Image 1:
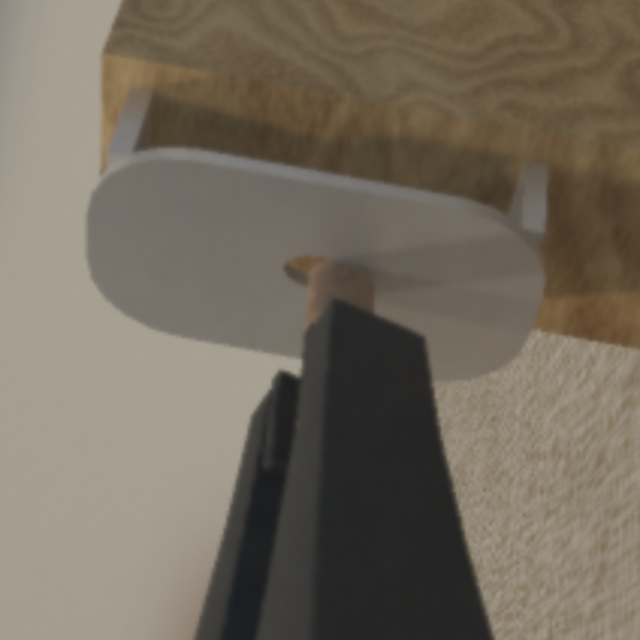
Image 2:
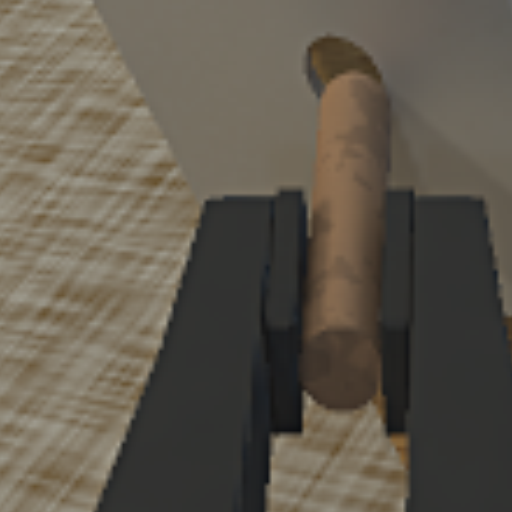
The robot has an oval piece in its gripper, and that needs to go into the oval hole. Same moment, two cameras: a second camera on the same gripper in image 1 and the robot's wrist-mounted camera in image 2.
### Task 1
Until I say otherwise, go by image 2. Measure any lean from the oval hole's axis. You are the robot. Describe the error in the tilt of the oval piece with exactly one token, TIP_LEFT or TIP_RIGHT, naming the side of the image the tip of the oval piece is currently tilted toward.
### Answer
TIP_LEFT

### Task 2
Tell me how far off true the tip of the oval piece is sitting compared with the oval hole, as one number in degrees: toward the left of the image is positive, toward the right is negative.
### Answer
11.1°

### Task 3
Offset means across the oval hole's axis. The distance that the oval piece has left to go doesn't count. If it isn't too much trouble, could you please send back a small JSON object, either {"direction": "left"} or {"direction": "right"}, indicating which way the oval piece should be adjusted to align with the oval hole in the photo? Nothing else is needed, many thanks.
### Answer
{"direction": "left"}

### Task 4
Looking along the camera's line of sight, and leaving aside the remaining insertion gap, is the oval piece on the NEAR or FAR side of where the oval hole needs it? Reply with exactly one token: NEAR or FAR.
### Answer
FAR

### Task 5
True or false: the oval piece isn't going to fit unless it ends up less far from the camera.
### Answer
True

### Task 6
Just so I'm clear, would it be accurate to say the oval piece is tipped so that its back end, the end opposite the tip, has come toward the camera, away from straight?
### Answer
Yes

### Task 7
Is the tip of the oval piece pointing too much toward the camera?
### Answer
No

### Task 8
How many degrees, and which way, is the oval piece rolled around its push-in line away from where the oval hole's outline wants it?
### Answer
19.7° clockwise.

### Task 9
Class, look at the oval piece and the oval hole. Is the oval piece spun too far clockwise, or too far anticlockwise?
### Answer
clockwise
